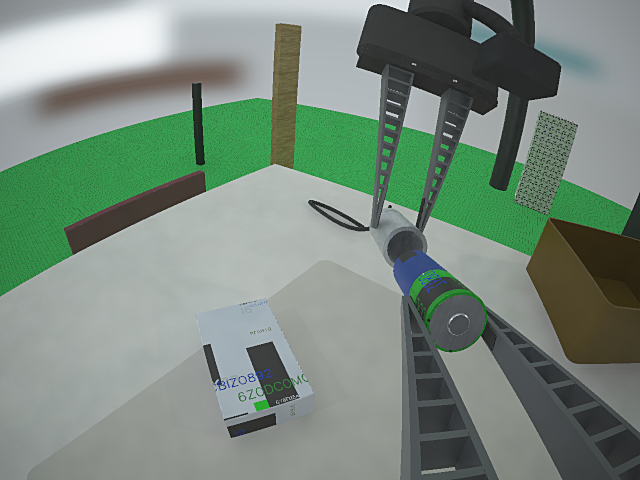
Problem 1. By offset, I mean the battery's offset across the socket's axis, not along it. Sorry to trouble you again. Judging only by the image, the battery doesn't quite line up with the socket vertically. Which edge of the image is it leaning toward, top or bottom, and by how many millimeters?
Bottom, 1.3 mm

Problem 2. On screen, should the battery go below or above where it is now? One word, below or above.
above

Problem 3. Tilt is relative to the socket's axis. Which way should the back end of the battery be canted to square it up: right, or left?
It should be canted right.

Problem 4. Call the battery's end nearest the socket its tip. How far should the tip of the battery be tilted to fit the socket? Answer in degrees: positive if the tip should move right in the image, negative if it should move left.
-4°

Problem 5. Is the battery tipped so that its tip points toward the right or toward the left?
Its tip points toward the right.

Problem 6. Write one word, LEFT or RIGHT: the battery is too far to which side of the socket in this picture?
LEFT

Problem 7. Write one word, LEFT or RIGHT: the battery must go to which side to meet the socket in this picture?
RIGHT

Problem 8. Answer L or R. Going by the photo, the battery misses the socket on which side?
L

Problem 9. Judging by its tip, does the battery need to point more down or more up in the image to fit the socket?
up

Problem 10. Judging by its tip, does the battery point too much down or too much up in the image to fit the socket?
down

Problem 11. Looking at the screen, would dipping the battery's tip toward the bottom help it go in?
No
